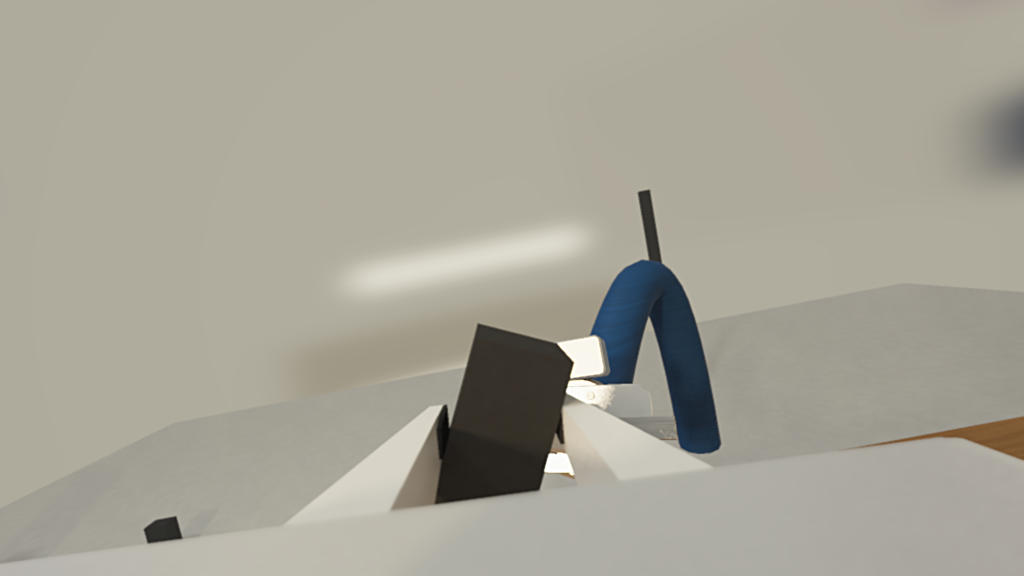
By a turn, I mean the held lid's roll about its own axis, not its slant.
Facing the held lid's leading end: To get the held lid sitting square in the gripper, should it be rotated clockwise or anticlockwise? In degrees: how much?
clockwise, 20°
